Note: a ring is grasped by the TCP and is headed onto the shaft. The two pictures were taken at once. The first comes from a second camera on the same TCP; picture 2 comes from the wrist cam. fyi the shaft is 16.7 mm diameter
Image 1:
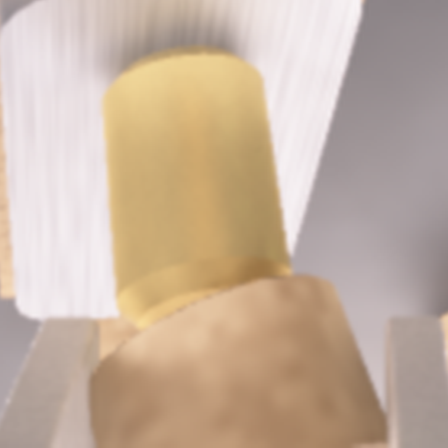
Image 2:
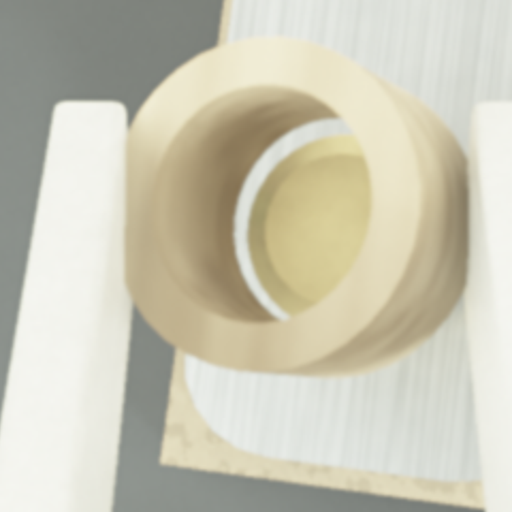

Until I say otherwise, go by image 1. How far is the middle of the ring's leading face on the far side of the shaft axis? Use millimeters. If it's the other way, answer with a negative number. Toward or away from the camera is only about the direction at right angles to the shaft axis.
0.0

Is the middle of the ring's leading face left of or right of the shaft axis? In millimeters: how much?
right, 0.2 mm

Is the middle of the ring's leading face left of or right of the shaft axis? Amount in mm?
right, 0.2 mm

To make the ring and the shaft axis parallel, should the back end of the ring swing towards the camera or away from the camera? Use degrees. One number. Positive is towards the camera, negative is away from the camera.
-1
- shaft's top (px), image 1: [207, 313]
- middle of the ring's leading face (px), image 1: [212, 343]
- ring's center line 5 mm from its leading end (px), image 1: [230, 397]
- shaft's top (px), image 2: [341, 229]
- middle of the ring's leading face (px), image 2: [334, 225]
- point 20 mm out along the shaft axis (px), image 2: [299, 194]
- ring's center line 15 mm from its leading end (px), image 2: [259, 203]
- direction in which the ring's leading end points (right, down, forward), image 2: [0.38, 0.12, 0.92]
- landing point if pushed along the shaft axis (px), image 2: [339, 230]
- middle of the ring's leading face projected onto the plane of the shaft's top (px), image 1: [209, 313]
